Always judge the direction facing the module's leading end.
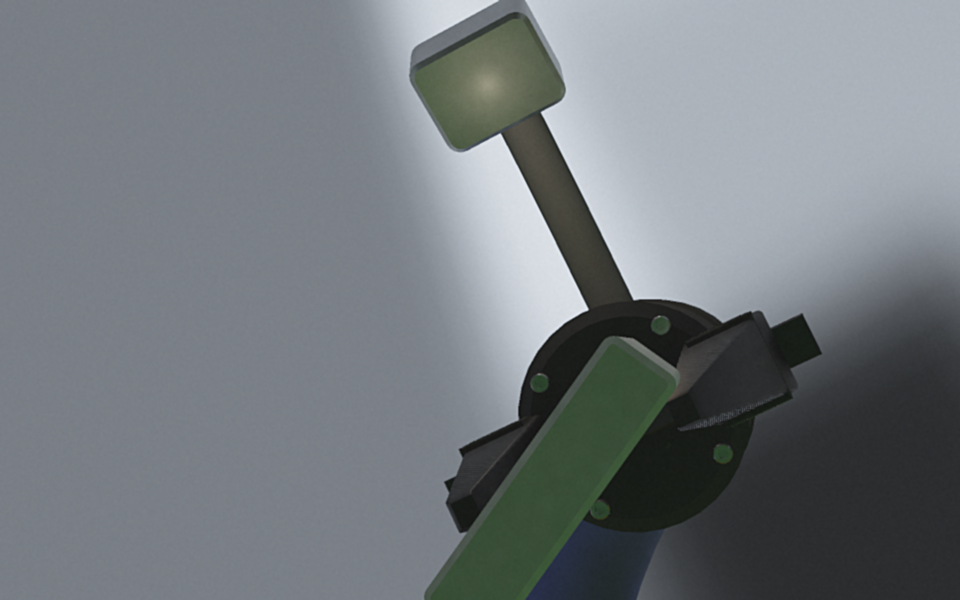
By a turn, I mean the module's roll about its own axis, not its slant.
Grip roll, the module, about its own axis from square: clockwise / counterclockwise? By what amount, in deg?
Counterclockwise, 29°
